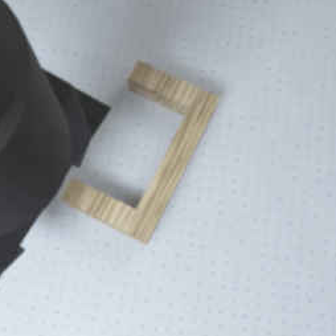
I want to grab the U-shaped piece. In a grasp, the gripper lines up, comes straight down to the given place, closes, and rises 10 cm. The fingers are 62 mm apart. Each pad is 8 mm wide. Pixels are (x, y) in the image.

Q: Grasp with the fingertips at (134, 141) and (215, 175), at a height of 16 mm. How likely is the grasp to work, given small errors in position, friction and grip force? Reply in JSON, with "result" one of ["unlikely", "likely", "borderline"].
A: {"result": "likely"}
